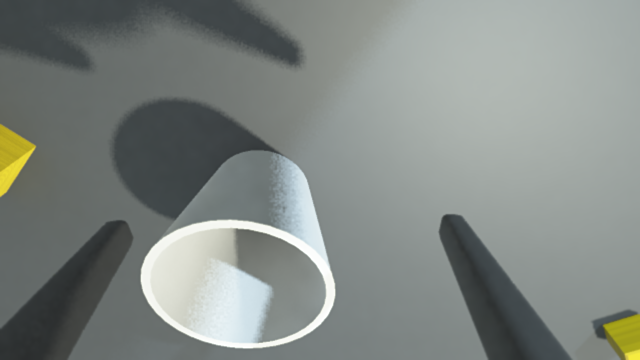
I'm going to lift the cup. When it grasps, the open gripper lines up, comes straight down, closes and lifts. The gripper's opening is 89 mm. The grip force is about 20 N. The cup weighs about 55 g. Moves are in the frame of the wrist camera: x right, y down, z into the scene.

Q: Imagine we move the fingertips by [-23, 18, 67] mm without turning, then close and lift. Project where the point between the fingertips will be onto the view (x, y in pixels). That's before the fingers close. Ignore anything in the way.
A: [250, 246]

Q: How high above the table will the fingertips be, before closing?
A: 46 mm

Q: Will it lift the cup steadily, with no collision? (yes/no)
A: yes

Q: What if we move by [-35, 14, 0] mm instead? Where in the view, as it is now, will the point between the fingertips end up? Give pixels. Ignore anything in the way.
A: [164, 276]

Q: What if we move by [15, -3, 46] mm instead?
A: [333, 205]

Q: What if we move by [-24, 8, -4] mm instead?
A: [198, 259]

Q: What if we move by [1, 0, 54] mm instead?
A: [300, 211]
